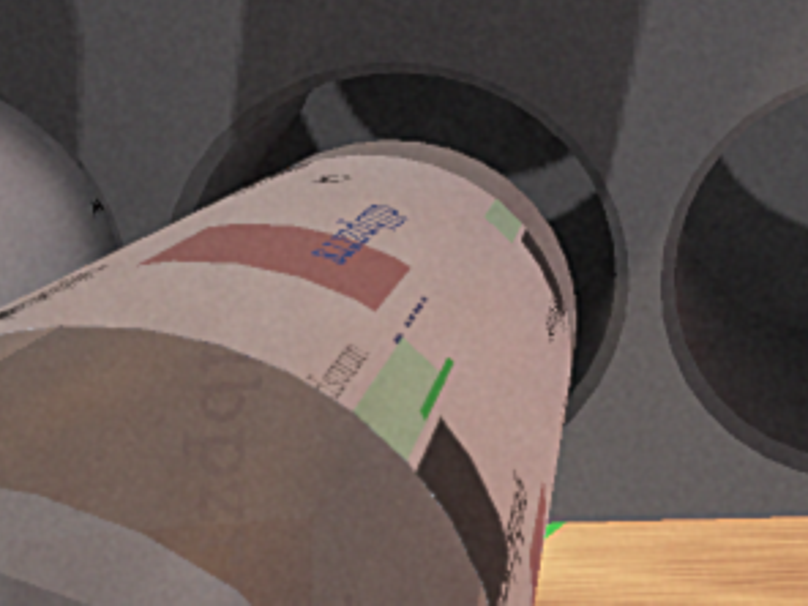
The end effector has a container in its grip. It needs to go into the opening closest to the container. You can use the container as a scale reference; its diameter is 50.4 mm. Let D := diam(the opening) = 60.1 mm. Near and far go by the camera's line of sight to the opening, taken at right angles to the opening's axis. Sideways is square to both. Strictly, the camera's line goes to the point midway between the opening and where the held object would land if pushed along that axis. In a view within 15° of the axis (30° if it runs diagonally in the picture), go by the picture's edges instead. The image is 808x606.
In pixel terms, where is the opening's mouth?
(400, 283)
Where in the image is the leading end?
(387, 325)
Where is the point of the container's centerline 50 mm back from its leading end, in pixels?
(264, 491)
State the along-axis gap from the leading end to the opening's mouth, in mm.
6.5 mm
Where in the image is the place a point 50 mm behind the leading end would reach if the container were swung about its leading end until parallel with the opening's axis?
(237, 596)
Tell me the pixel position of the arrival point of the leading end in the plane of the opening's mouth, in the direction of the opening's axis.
(400, 303)
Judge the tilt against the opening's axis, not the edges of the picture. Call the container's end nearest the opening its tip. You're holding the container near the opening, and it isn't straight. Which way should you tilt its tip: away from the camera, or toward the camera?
toward
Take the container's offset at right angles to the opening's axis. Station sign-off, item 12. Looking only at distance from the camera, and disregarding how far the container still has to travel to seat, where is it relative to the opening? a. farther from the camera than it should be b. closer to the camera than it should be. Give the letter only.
a
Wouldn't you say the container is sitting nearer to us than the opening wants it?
No
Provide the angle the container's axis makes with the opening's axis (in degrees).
11°
